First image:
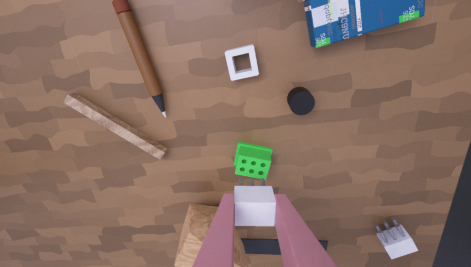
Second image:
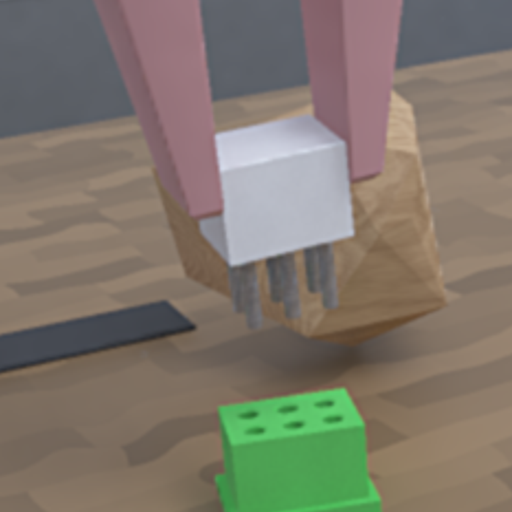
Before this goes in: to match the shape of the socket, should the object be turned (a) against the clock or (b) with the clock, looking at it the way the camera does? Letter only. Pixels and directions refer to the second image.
b
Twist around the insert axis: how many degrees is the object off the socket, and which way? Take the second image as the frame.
10°, counterclockwise
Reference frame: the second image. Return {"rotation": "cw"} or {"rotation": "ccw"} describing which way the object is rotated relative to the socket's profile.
{"rotation": "ccw"}
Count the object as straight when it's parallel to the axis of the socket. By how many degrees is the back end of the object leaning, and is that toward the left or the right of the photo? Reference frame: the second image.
2°, toward the left.
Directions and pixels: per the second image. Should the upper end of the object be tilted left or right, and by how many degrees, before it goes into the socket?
Right, 2 degrees
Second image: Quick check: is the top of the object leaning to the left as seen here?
Yes.
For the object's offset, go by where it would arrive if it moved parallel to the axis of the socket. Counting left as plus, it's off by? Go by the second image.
-1.1 mm
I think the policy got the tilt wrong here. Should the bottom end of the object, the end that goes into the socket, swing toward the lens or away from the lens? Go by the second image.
toward
